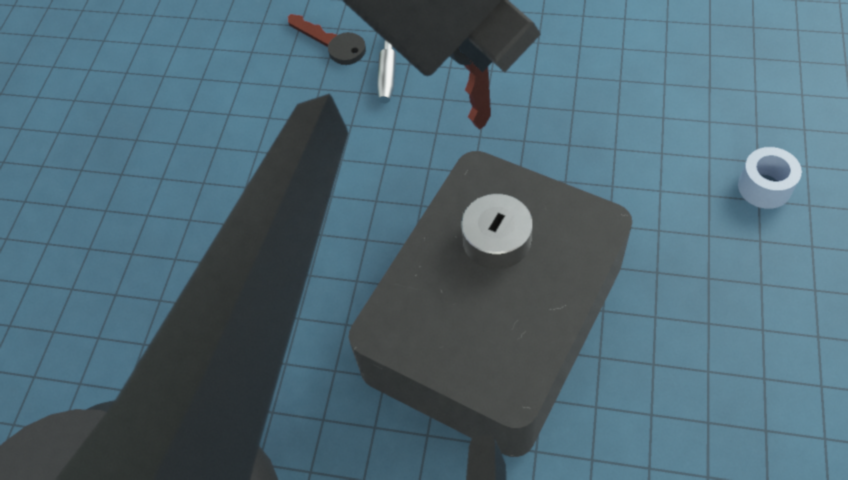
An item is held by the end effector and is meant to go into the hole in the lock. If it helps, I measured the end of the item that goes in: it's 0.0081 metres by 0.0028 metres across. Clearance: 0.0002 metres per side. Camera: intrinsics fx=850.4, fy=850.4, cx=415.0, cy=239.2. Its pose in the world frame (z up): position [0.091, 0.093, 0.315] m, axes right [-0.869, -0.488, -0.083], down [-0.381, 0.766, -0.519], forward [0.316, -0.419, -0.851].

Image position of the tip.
[479, 125]
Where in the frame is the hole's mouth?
[496, 222]
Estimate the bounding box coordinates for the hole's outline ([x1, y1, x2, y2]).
[487, 212, 505, 232]
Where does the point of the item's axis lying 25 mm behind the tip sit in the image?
[475, 70]
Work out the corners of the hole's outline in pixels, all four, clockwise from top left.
[497, 212], [505, 215], [495, 232], [487, 229]
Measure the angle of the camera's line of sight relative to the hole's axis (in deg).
32°
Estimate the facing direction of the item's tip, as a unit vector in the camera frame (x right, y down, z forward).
[0.11, 0.57, 0.81]
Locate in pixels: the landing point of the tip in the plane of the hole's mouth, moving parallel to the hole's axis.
[481, 202]
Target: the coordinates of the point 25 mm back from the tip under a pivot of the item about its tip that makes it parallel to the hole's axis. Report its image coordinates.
[478, 74]
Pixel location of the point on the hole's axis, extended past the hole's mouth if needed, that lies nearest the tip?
[496, 146]
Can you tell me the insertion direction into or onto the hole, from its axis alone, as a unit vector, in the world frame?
[0.00, 0.00, -1.00]
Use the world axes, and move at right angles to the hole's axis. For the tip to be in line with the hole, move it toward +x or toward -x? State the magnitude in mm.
-x, 9.0 mm
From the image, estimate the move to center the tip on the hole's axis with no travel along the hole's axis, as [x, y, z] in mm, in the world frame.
[-9.0, 5.4, 0.0]
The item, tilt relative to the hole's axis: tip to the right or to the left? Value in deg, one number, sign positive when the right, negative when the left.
2
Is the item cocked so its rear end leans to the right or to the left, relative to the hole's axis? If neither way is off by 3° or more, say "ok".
ok
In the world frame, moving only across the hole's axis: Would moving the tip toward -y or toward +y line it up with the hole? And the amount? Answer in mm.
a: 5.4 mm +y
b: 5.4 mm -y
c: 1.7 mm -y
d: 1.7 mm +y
a
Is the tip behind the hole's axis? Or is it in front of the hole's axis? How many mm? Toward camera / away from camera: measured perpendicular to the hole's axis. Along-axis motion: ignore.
behind, 9.0 mm
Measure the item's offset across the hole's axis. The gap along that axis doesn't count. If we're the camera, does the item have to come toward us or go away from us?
toward us
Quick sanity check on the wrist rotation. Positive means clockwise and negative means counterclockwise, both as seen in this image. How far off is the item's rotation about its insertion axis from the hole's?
21°
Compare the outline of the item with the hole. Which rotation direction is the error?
Clockwise
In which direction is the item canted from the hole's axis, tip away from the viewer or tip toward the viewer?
toward
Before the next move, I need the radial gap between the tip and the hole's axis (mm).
10.5 mm
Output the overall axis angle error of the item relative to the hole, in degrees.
4°
